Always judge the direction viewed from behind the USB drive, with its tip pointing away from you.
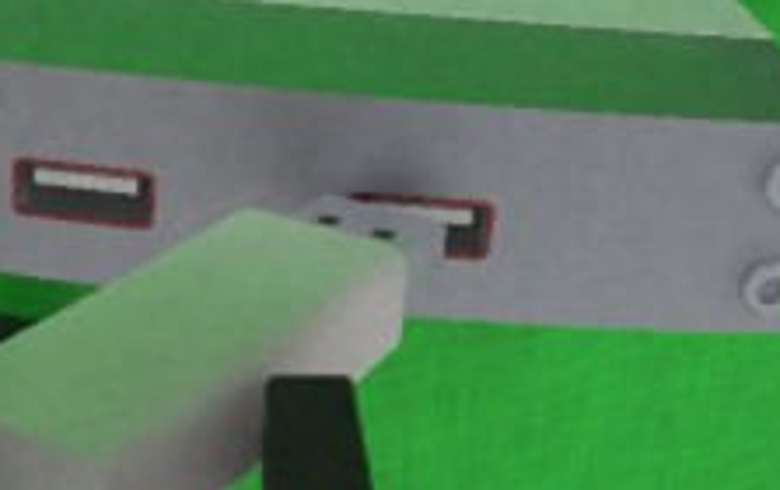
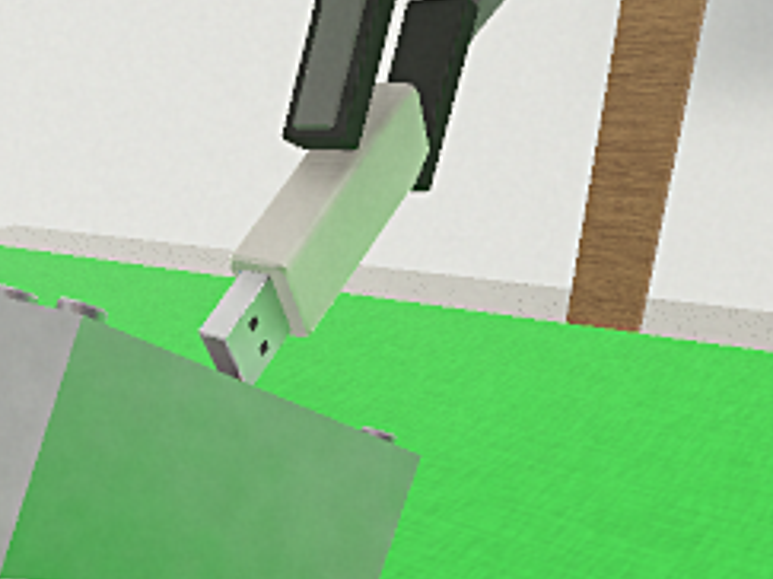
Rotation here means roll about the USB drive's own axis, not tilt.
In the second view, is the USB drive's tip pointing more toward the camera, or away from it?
toward
